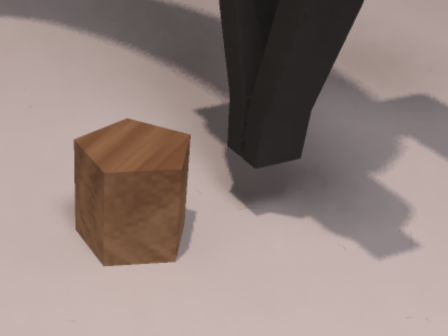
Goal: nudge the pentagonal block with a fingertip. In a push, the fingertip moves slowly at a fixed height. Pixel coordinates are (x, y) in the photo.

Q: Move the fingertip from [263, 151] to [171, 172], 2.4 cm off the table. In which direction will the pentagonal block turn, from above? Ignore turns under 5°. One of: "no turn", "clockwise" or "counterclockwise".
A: no turn
